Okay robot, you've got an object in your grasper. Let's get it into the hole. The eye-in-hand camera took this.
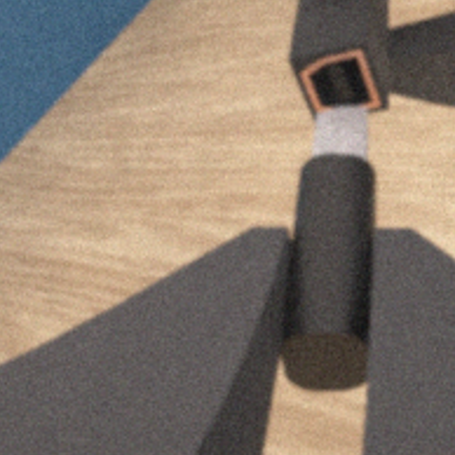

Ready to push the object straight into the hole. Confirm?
No. Roll the object 15.2° counterclockwise, as seen from its tail end. Move the object 1.0 mm left and 3.5 mm towards the camera. Then guide it straight in.
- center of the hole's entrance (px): (339, 85)
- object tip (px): (342, 127)
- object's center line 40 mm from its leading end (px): (326, 359)
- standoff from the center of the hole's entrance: 5.5 mm
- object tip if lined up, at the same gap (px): (337, 108)
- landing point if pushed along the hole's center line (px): (344, 104)
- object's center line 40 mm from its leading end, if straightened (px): (326, 359)
